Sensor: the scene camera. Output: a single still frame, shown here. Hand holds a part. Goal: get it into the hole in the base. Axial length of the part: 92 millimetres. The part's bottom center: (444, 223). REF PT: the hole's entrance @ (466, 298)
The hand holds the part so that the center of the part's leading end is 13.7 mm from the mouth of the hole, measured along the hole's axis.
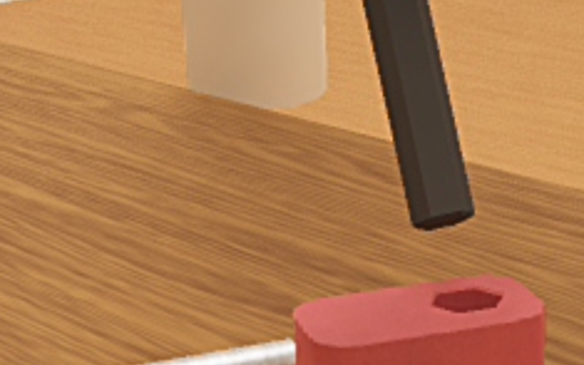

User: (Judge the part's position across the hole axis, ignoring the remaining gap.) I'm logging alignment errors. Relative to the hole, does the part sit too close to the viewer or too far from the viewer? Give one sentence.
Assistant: It sits too far from the viewer.
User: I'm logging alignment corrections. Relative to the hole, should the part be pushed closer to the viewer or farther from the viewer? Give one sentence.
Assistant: It should be pushed closer to the viewer.
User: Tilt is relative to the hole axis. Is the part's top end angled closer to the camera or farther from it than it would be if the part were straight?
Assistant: It's angled farther from the camera.
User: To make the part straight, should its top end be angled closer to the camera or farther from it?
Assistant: It should be angled closer to the camera.
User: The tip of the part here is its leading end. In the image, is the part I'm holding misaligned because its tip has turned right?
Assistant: Yes
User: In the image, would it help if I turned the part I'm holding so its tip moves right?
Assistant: No
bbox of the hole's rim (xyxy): [430, 286, 501, 311]
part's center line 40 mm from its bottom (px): (405, 48)
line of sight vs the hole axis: 70°
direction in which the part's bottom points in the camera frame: [0.22, 0.98, 0.01]
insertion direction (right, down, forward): [0.06, 0.87, 0.48]
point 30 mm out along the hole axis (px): (463, 164)
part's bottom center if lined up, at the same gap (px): (465, 239)
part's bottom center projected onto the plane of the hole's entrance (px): (445, 281)
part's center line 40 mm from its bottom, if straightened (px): (440, 40)
